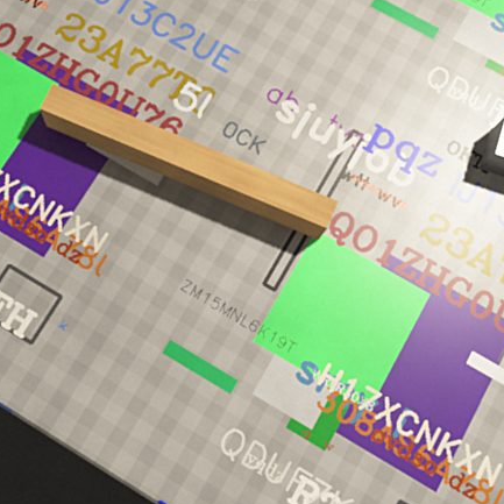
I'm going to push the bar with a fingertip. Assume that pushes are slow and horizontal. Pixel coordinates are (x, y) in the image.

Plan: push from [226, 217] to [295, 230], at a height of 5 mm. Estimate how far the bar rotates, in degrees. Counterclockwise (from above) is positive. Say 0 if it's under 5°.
0
